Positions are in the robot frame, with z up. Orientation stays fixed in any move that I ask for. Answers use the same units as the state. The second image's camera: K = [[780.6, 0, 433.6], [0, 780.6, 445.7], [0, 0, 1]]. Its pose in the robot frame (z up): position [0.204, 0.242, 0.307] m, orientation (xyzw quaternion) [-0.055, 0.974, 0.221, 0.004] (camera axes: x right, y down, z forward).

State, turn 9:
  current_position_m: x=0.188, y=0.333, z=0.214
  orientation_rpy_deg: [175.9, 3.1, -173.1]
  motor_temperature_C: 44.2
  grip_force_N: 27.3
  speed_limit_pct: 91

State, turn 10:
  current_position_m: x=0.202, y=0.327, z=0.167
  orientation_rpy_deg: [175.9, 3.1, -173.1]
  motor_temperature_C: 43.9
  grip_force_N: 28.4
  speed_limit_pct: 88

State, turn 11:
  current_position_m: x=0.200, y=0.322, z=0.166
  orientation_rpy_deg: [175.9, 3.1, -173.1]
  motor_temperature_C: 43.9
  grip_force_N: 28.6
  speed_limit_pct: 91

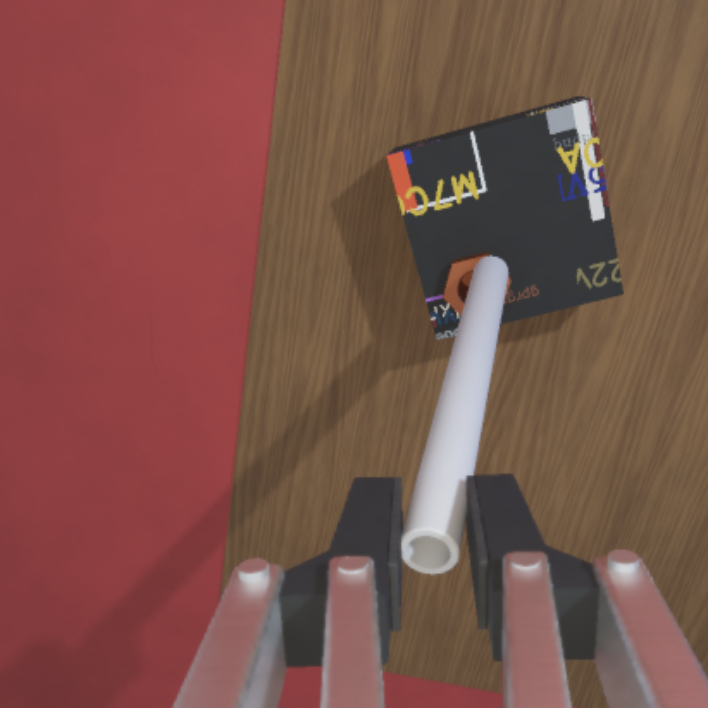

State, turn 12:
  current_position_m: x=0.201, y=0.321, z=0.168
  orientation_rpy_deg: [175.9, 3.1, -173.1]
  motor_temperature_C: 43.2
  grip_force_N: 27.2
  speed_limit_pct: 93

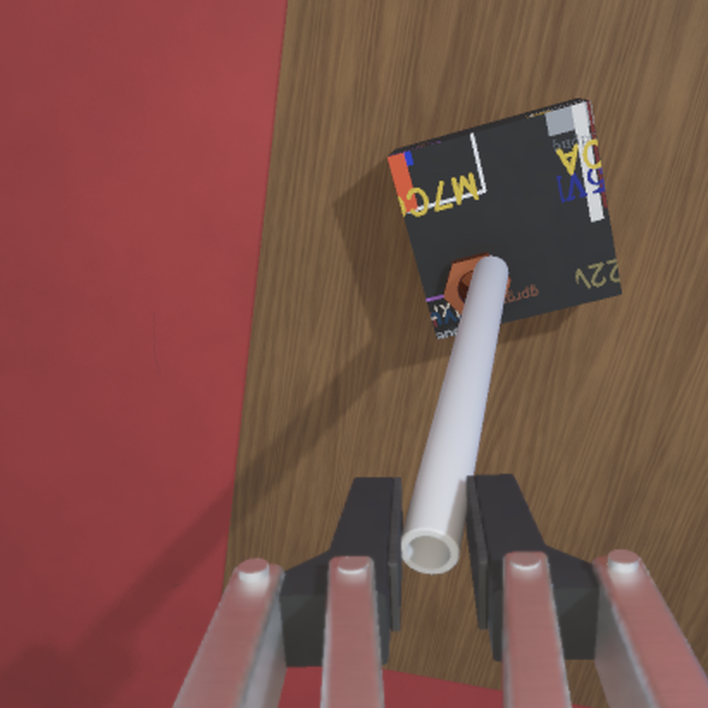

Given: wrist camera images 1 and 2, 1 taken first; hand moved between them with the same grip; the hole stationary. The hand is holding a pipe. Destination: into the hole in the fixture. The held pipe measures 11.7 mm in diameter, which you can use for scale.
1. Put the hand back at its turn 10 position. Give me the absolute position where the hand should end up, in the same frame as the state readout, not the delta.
x=0.202, y=0.327, z=0.167
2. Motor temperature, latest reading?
43.2 C
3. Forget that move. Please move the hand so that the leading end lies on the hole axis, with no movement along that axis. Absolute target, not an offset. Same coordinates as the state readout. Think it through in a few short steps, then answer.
Now at x=0.201, y=0.321, z=0.168
Move by x=0.004, y=0.008, z=0.000
x: 0.201 + 0.004 = 0.205
y: 0.321 + 0.008 = 0.329
z: 0.168 + 0.000 = 0.168
Answer: x=0.205, y=0.329, z=0.168
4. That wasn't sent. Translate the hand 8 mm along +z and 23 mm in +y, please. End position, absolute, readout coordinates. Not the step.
x=0.201, y=0.344, z=0.176
